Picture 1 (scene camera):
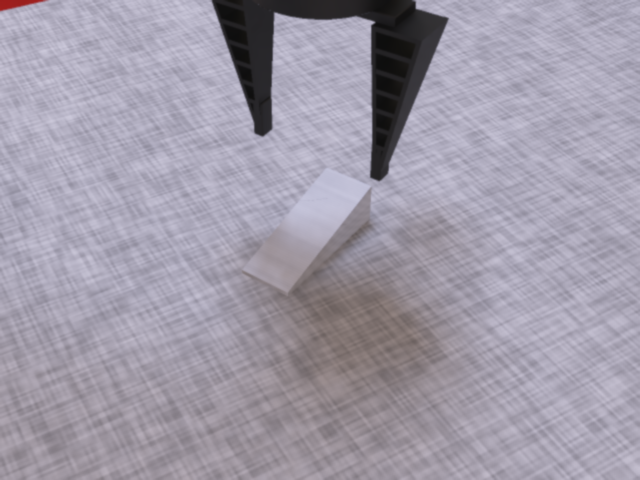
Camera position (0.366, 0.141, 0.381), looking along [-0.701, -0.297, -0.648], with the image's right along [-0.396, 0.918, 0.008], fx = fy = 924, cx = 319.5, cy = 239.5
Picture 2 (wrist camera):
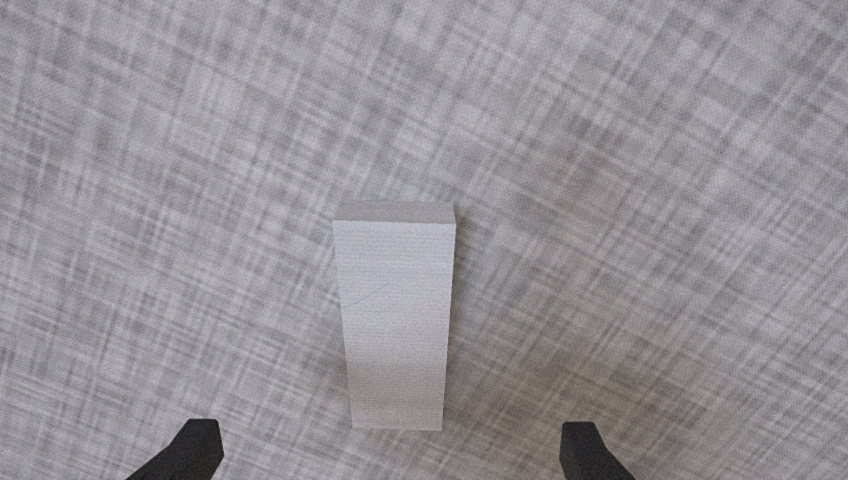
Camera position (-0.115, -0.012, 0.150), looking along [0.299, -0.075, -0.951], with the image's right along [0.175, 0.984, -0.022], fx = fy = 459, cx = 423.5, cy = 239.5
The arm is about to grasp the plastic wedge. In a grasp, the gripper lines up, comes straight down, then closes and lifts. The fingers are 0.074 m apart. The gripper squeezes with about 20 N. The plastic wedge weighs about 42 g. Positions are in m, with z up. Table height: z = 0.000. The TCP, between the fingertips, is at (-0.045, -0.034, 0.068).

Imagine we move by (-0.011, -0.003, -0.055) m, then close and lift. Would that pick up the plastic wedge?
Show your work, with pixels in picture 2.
Open fingertips: (276, 291) and (503, 291)
Their height above the table: 0.013 m
Way in: clear.
The fingers overlap it by 0.008 m from their tips.
Width at the pads: 0.034 m
Once gripped, the pads press on it head-on.
Weight: about 42 g
Center of mass: (397, 302), 0.006 m horizontally from the middle of where it's gripped
The pads can hold that.
Answer: Yes
